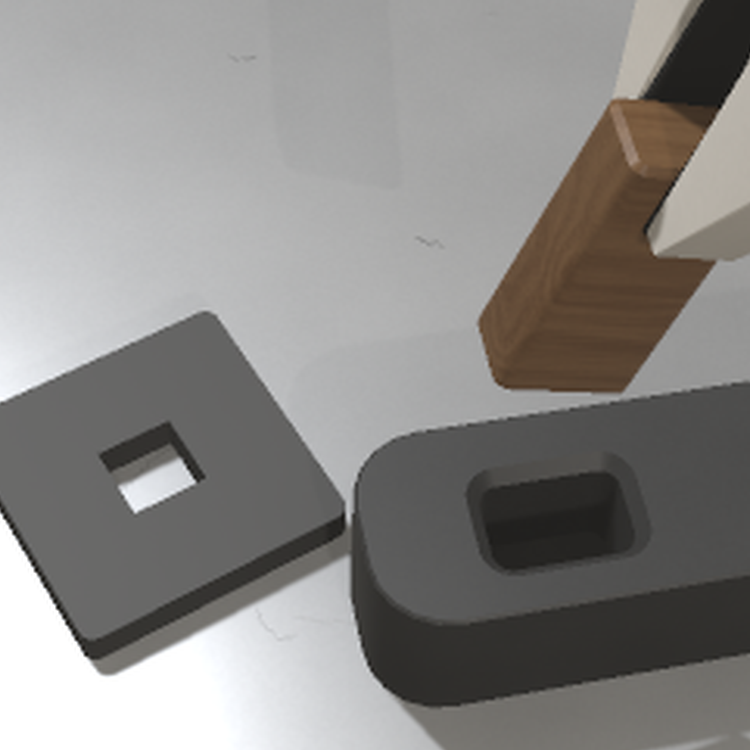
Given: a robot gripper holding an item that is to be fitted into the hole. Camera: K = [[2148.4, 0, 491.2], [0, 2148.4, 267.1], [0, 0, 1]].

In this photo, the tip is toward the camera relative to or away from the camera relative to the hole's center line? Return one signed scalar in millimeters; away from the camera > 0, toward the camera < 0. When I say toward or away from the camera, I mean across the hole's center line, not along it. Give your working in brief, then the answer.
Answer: Tip at x=549, y=357, hole at x=558, y=512
Gap along the axis ≈ 37.0 mm
Pushed straight in, it lands at x=522, y=524
Its miss has a component of 18.6 px toward the camera
Scale that way ≈ 6.66 px/mm
Offset = 18.6 / 6.66 = 2.8 mm
Final answer: -2.8
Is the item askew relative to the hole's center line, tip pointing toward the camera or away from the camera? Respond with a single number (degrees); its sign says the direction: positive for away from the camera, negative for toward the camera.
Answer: -6
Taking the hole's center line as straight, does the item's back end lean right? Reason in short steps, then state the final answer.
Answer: Tip at x=549, y=357
30 mm back along its center line: x=660, y=189
If it were straight, that would be at x=577, y=189
The difference has a component of 82.8 px right
At about 9.6 px/mm, that's 82.8 / 9.6 = 8.6 mm
Its back end leans asin(8.6 / 30) = 17° that way, so its tip points left
Final answer: yes
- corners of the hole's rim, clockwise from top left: x=475, y=482, x=616, y=460, x=642, y=542, x=498, y=566
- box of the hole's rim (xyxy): [475, 460, 642, 566]
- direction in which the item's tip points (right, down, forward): [-0.37, 0.62, 0.70]
